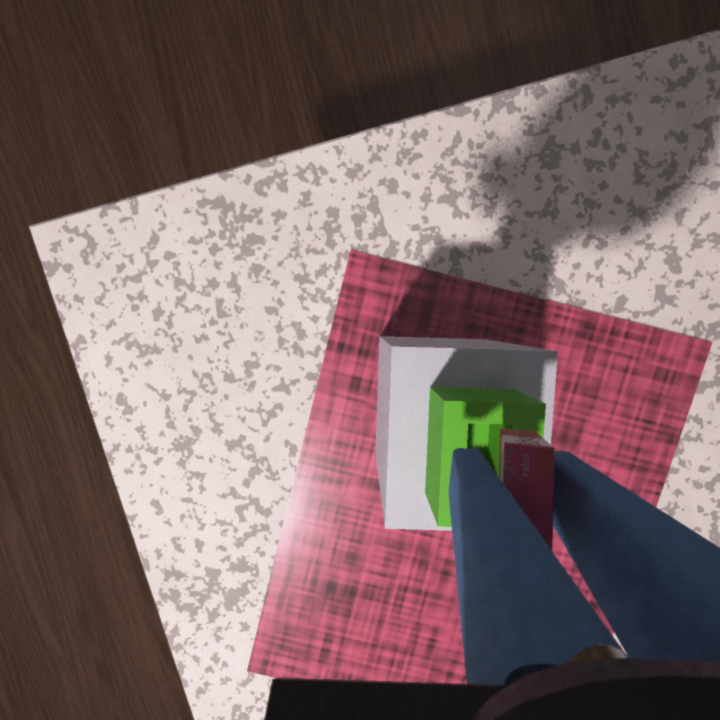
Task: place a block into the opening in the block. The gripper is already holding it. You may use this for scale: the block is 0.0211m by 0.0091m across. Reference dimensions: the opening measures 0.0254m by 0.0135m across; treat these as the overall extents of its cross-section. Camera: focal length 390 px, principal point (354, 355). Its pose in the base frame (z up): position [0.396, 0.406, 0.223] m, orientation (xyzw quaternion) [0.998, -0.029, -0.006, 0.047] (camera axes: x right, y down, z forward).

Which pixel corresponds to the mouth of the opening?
(487, 464)

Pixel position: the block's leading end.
(516, 468)

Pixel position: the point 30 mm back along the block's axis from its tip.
(525, 495)

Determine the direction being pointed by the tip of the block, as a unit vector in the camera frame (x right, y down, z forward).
[0.33, 0.09, 0.94]

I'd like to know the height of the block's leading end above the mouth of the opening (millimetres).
11 mm

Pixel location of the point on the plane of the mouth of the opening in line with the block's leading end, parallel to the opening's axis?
(501, 453)

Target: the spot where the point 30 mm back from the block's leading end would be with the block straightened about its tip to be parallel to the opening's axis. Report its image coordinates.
(576, 524)

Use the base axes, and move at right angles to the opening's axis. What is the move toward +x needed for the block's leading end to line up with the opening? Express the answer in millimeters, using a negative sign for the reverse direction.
-4

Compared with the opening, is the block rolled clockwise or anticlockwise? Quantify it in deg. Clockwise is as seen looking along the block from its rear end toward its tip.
0 degrees

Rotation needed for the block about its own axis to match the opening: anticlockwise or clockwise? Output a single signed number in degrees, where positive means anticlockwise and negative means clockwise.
0

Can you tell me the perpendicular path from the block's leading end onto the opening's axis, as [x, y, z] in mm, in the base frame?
[-4.3, -3.1, 0.0]

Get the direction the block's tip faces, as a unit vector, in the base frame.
[0.31, -0.19, -0.93]

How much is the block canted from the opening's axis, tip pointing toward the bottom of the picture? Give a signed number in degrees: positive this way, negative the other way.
+10

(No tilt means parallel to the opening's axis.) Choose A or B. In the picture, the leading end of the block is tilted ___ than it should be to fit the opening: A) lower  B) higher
A

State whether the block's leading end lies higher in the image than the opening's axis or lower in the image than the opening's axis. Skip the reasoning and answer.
higher

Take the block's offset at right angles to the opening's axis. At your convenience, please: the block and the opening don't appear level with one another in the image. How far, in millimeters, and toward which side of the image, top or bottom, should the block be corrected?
Toward the bottom, 3 mm

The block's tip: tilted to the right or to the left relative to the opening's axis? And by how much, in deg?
right, 18 degrees

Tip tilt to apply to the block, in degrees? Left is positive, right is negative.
+18°

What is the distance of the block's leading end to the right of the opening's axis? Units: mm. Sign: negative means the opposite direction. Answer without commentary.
+4

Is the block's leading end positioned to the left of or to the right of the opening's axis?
right

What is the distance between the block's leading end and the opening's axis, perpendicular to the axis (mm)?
5 mm
